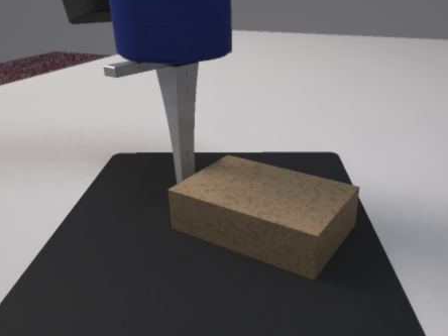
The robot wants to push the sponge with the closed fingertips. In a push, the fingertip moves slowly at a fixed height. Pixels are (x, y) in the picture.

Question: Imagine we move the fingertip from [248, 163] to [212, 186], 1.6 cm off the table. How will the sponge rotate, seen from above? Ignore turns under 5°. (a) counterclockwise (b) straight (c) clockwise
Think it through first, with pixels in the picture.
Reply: In the picture, it goes mostly left.
The center of mass is at [264, 207].
The push's line passes above the center of mass.
Pushing left, above the center of mass, turns it counterclockwise.
Answer: a
